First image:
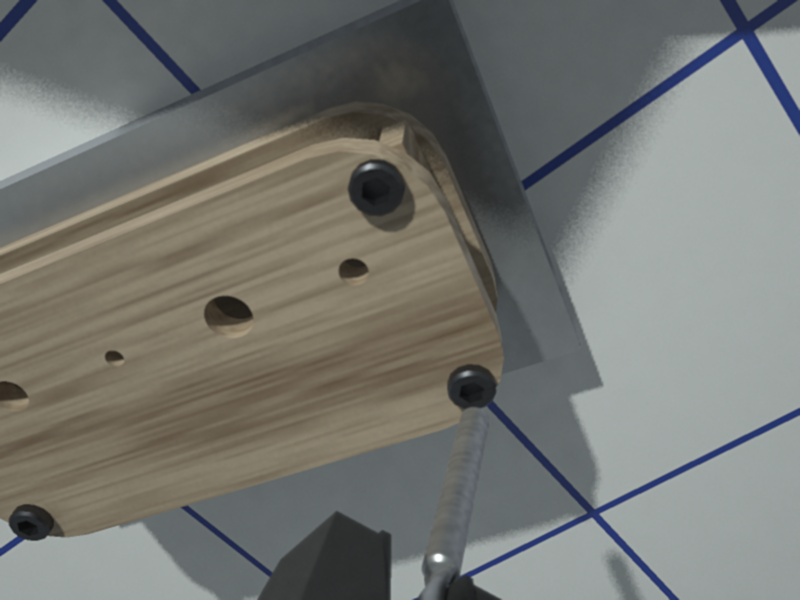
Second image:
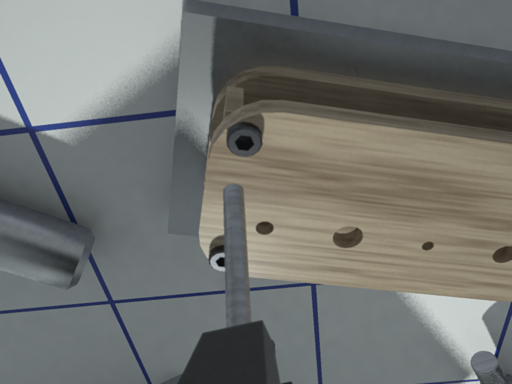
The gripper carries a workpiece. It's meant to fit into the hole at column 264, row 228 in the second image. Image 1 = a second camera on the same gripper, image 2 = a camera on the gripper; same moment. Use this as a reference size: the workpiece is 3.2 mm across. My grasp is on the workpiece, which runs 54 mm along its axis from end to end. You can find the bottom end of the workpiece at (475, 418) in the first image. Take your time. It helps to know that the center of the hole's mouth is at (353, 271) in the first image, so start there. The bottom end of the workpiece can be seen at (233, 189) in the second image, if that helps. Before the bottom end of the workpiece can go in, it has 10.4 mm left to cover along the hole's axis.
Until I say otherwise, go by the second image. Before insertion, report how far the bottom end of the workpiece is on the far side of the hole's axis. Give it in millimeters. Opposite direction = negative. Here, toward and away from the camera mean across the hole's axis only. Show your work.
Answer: The second image: leading end at (233, 189), hole at (264, 228)
The first image: leading end at (475, 418), hole at (353, 271)
Let g be the gap along the axis, d the offset away from the second image's camera, and s the offset to the right in the second image
s ≈ -5.2 mm
In the second image it looks -6.1 mm out along the axis: 0.68 g + 0.73 d + 0.03 s = -6.1
In the first image it looks 12.6 mm out along the axis: 0.49 g - 0.61 d + 0.62 s = 12.6
Solving: g = 10.3 mm, d = -17.7 mm
Answer: -17.7

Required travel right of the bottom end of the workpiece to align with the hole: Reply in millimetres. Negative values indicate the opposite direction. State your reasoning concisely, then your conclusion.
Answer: Leading end at (233, 189), hole at (264, 228)
Gap along the axis ≈ 10.4 mm
Pushed straight in, it lands at (234, 150)
Its miss has a component of 29.0 px left
Scale that way ≈ 5.58 px/mm
Offset = 29.0 / 5.58 = 5.2 mm
Answer: 5.2

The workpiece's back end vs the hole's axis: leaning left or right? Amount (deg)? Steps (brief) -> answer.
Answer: Leading end at (233, 189)
20 mm back along its center line: (238, 311)
If it were straight, that would be at (230, 292)
The difference has a component of 7.2 px right
At about 8.18 px/mm, that's 7.2 / 8.18 = 0.9 mm
Its back end leans asin(0.9 / 20) = 3° that way, so its leading end points left
Answer: 3° right

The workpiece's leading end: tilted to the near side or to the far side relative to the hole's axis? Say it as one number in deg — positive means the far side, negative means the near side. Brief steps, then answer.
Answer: If it were straight, the workpiece would be seen about 38° from end-on
It's seen about 50° from end-on
Its back end leans 50 - 38 = 12° to the far side, so its leading end points to the near side
Answer: -12
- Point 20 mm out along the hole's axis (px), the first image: (329, 377)
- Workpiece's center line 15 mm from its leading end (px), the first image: (456, 502)
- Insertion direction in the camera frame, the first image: [0.06, -0.51, 0.86]
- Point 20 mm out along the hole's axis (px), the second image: (268, 313)
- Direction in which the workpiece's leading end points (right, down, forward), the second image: [-0.06, -0.77, 0.64]
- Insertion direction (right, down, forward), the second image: [-0.02, -0.62, 0.78]
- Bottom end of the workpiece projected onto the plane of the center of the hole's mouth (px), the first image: (472, 362)

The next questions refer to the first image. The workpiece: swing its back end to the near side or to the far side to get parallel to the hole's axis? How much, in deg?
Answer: 8° to the far side

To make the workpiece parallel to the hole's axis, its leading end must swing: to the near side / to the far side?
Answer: Near side

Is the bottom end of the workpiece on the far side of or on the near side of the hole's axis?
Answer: Far side

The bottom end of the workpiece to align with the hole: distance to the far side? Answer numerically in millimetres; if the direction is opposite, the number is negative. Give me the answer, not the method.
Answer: -11.3
